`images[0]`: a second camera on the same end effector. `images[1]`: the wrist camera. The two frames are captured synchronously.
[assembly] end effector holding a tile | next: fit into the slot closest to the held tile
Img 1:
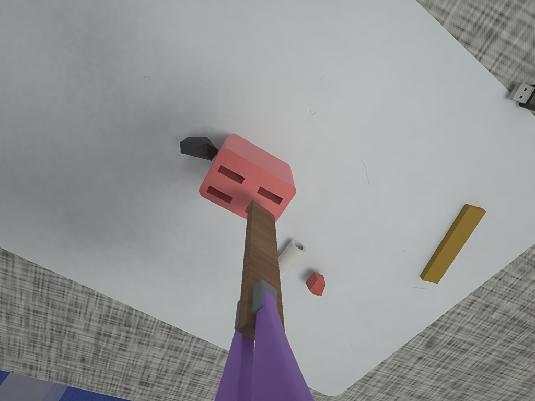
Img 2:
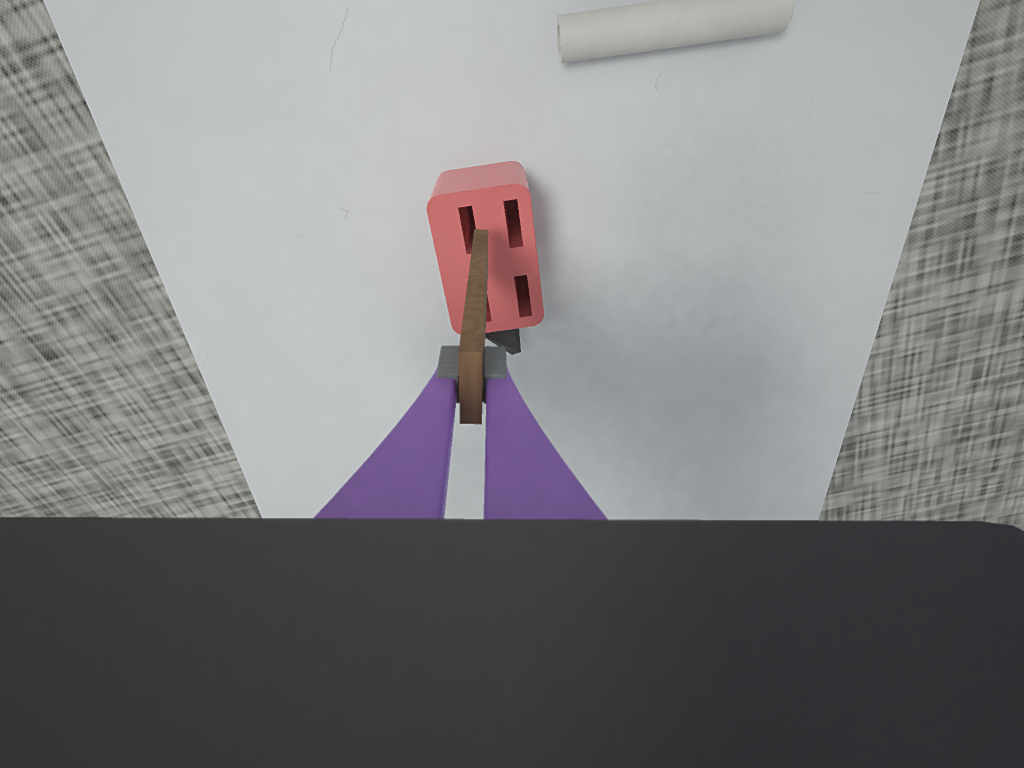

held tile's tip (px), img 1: [261, 210]
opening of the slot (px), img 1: [269, 195]
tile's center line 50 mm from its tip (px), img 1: [261, 256]
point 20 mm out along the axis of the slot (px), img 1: [270, 208]
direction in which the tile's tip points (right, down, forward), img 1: [-0.02, -0.44, 0.90]
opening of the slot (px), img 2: [469, 230]
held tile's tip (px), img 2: [481, 253]
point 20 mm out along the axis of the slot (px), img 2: [467, 246]
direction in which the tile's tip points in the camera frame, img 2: [-0.02, -0.51, 0.86]
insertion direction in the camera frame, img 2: [-0.03, -0.53, 0.85]
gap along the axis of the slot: 18.8 mm
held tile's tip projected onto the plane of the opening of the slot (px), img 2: [482, 238]
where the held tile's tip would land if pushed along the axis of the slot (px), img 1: [261, 198]

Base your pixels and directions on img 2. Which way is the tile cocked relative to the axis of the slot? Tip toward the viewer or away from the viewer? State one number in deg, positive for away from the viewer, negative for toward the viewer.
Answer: 1

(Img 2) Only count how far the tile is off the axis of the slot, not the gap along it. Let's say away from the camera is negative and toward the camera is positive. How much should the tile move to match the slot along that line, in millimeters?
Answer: +2.6 mm

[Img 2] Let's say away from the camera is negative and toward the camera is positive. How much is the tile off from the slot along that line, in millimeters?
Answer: -2.6 mm

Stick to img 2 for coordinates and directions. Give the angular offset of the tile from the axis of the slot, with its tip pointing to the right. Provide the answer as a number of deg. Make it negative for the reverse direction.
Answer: 0

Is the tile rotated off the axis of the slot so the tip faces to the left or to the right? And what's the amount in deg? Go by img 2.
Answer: 0 degrees

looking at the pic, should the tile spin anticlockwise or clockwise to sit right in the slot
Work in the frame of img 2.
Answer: anticlockwise

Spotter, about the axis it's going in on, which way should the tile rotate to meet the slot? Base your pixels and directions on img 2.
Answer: Counterclockwise

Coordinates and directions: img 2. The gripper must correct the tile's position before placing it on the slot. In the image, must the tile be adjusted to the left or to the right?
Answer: To the left

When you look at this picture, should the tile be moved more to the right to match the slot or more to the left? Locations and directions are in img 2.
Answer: left

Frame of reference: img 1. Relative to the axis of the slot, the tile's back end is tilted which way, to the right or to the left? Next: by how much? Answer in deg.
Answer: right, 1 degree

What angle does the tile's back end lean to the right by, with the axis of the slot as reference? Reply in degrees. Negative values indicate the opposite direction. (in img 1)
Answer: 1

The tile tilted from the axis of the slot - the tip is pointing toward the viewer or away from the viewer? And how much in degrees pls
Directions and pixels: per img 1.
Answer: toward, 1 degree

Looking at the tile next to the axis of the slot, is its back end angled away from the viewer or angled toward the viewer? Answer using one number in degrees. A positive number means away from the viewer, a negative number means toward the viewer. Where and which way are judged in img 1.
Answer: 1
